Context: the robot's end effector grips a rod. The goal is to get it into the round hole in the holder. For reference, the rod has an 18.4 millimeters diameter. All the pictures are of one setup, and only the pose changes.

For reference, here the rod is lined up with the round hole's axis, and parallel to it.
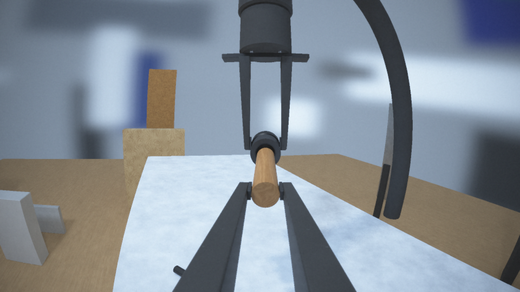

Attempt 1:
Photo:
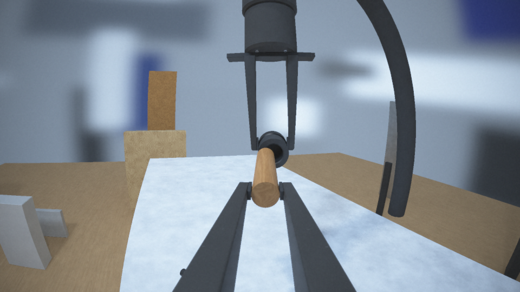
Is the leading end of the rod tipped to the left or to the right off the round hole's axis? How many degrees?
0°

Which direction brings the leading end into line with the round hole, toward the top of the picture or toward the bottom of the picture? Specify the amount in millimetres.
0.5 mm up

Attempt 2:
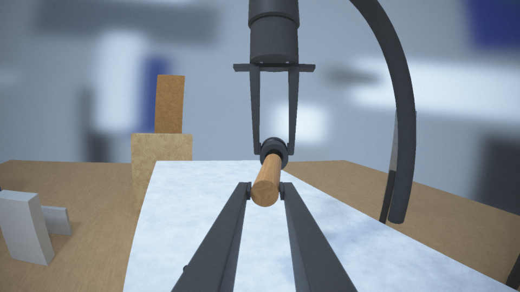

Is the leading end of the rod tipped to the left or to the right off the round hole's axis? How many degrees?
3° right

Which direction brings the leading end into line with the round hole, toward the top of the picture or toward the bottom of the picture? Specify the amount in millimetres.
2.2 mm down

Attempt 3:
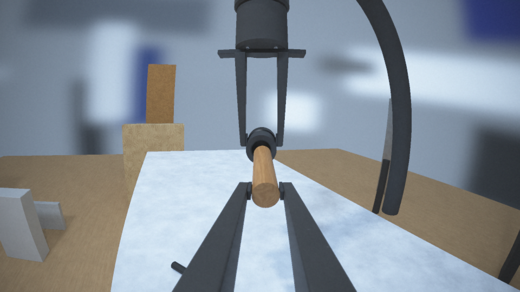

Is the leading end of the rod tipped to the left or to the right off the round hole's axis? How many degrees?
2° left

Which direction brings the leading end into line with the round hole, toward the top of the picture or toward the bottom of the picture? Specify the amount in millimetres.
1.4 mm up
